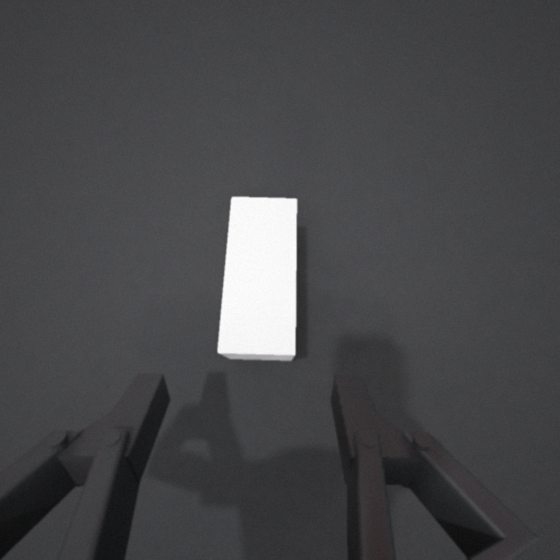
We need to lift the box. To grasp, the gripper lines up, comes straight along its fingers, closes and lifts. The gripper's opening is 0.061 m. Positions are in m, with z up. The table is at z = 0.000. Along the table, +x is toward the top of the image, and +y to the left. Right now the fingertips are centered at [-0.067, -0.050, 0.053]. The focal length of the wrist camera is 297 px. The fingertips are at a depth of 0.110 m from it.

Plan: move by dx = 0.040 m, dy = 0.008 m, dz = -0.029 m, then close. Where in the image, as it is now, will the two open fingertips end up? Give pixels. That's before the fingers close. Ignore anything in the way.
[180, 301] and [301, 302]

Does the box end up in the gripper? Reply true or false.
true
